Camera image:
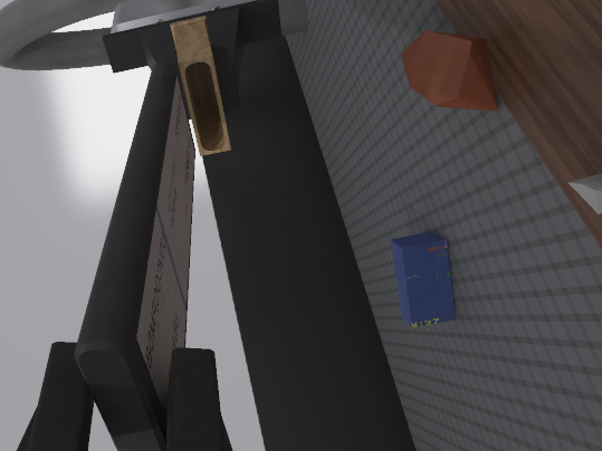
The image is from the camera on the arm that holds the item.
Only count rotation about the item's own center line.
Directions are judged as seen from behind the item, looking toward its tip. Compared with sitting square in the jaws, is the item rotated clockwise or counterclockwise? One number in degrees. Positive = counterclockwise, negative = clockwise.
+17
